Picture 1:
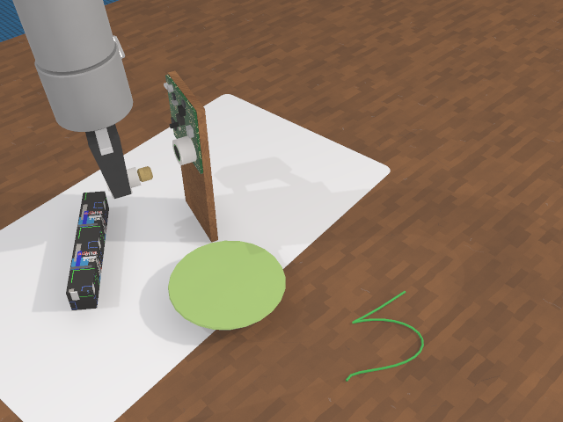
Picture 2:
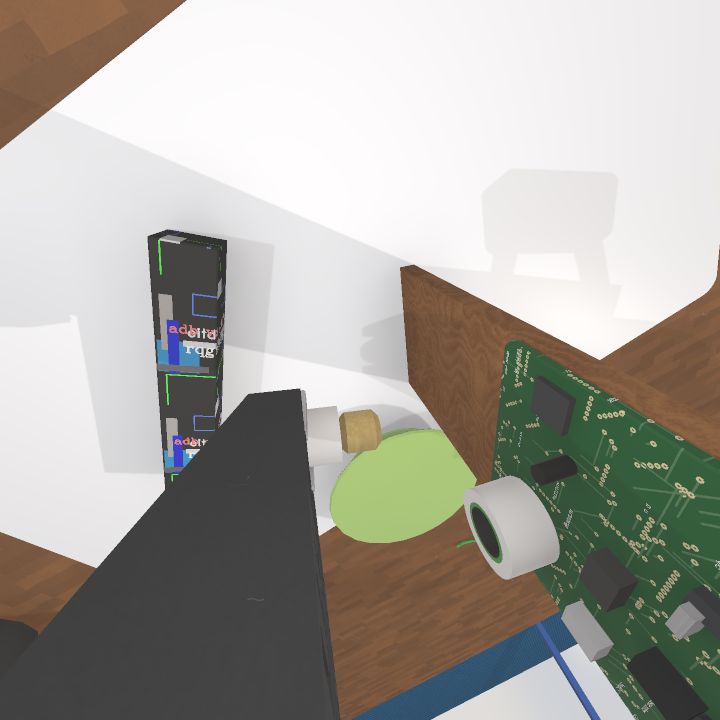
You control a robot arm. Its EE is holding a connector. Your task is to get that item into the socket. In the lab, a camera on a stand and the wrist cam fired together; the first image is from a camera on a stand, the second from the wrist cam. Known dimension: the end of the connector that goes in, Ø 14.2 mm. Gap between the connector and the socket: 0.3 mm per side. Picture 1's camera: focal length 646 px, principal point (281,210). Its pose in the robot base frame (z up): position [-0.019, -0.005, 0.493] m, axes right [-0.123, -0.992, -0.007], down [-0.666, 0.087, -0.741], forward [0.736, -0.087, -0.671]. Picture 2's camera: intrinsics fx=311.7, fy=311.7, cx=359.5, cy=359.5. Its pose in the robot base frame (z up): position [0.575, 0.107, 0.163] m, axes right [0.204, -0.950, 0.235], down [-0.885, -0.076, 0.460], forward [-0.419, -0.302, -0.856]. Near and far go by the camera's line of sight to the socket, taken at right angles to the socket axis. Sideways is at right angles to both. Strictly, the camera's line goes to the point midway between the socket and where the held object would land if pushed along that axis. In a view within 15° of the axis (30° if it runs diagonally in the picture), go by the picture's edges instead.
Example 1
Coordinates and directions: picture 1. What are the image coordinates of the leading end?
(151,172)

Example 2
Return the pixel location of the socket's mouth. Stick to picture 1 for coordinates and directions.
(177,152)

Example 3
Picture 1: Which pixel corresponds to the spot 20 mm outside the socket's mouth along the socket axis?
(157,158)

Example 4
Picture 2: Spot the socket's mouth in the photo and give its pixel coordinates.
(484,531)

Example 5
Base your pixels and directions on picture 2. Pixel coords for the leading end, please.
(378,428)

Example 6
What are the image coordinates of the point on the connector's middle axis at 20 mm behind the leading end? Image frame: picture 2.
(322,435)

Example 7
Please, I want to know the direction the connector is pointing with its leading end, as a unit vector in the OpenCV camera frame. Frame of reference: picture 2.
[0.99, -0.10, 0.13]

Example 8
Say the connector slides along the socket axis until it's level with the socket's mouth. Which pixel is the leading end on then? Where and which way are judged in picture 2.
(437,411)

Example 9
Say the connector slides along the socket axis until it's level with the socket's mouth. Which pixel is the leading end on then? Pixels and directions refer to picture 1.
(172,165)

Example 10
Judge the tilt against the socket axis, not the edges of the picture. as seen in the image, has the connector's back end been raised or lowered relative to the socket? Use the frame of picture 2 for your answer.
it's been raised.

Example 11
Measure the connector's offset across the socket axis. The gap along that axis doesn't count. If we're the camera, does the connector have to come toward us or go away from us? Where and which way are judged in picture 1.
toward us

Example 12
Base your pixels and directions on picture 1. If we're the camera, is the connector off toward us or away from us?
away from us
